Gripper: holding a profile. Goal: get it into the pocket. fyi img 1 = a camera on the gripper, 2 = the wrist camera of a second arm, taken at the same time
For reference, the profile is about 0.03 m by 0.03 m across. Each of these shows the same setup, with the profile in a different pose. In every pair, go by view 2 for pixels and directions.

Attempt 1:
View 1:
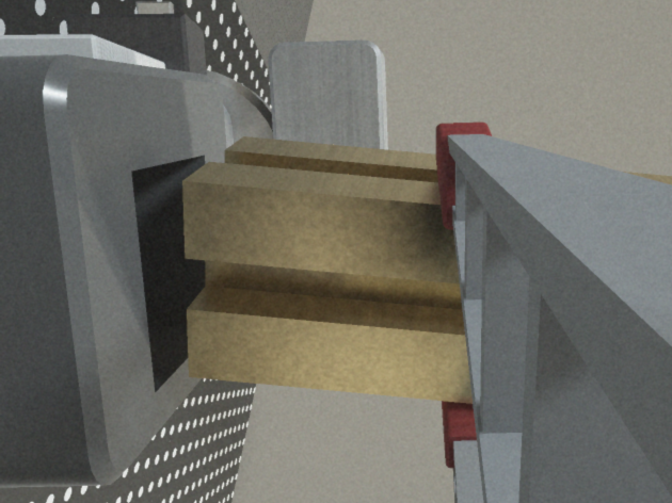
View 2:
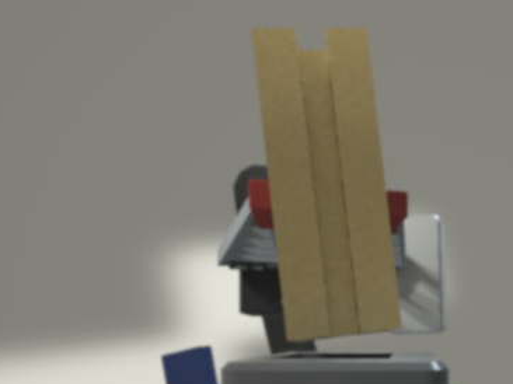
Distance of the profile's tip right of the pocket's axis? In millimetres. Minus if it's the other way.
+2.1
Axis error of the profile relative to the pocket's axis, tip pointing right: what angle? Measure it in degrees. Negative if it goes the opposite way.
+7

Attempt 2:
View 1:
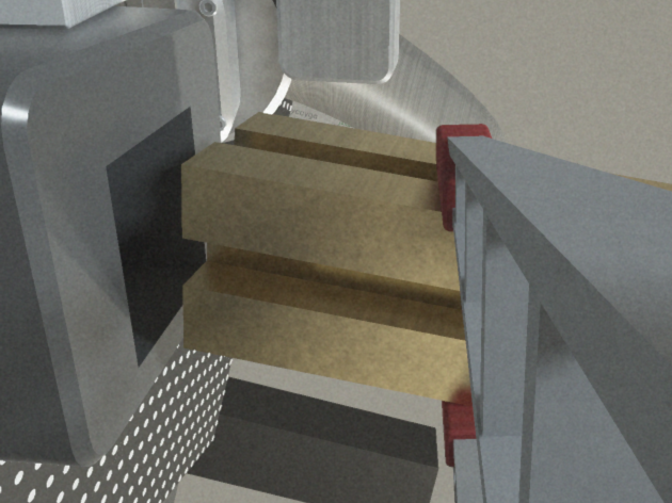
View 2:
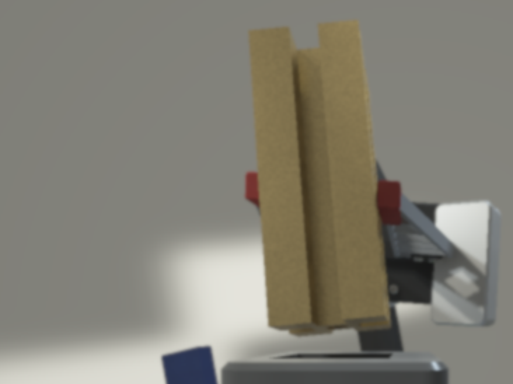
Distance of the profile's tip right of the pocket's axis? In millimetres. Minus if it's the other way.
-0.4
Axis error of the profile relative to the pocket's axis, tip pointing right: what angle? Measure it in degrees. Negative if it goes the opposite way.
+5
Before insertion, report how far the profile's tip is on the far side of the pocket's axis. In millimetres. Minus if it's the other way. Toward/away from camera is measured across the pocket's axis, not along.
-3.2
